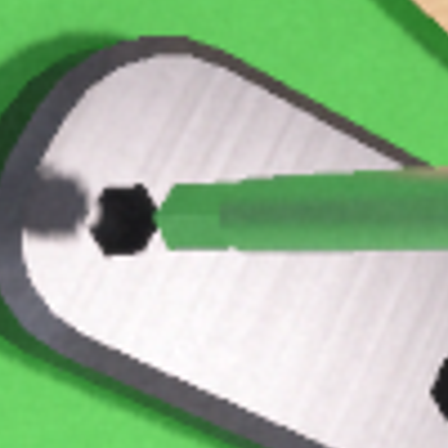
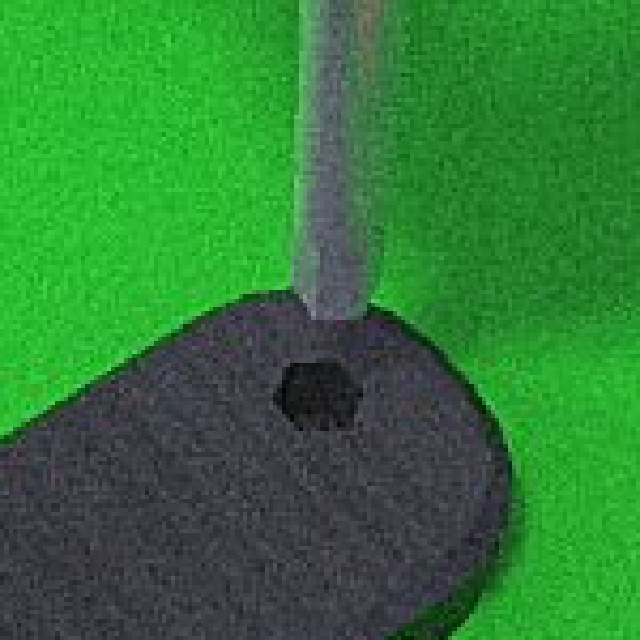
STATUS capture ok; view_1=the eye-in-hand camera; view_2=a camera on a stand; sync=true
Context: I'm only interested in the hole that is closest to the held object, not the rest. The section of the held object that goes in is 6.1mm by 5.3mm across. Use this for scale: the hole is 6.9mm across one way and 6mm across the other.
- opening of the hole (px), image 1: (124, 220)
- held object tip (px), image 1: (184, 217)
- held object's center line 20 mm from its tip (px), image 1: (325, 212)
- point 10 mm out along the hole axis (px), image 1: (171, 217)
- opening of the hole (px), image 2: (318, 396)
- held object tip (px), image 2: (335, 287)
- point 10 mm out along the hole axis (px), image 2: (330, 317)
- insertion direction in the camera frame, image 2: [-0.03, 0.43, 0.90]
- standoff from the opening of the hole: 13.3 mm
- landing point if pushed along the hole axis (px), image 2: (318, 392)
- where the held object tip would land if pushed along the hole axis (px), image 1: (121, 221)
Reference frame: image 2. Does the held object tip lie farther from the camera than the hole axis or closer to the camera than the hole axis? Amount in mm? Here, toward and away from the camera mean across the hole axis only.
0.3 mm farther
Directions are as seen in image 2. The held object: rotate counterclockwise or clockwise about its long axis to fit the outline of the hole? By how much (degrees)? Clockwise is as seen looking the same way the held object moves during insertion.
6° counterclockwise
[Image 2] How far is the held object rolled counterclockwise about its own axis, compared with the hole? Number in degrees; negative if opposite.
-6
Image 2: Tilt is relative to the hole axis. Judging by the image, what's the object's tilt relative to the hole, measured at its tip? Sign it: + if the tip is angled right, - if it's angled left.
3°
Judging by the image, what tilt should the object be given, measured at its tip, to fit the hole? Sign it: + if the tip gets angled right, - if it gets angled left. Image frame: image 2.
-3°
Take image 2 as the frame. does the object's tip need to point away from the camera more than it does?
no
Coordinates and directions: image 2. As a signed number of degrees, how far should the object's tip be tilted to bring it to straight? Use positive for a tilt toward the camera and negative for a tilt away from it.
+7°
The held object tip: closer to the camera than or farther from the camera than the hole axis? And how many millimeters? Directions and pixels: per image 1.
0.3 mm closer
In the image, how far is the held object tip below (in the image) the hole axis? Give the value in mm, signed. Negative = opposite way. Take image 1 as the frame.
0.1
